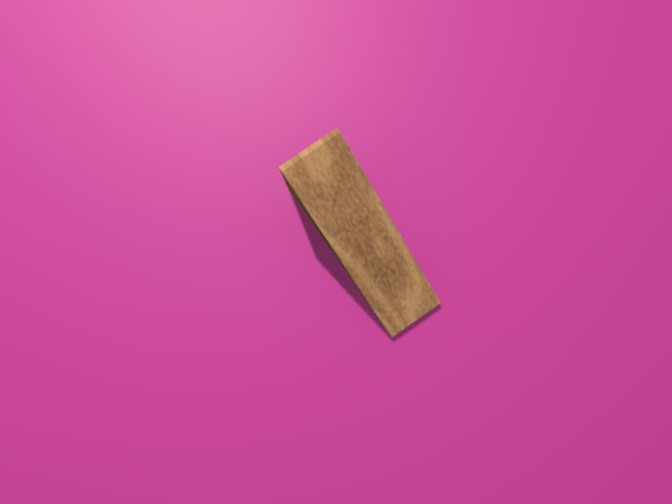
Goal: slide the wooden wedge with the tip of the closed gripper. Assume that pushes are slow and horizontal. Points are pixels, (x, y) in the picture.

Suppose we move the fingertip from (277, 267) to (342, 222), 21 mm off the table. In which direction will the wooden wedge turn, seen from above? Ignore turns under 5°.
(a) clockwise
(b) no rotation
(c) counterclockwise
b
